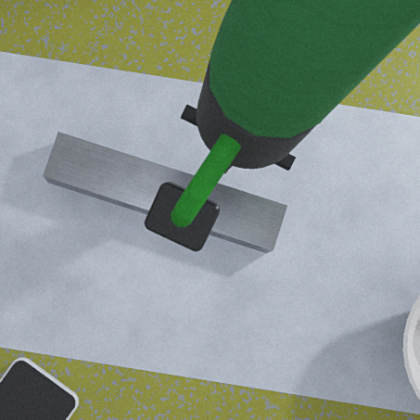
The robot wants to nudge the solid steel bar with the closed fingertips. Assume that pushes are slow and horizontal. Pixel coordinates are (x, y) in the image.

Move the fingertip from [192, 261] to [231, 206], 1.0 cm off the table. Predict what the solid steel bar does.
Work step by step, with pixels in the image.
In the image, it goes mostly up.
The center of mass is at [164, 193].
The push's line passes right of the center of mass.
Pushing up, right of the center of mass, turns it counterclockwise.
Answer: It slides, and turns counterclockwise by about 15° (seen from above).
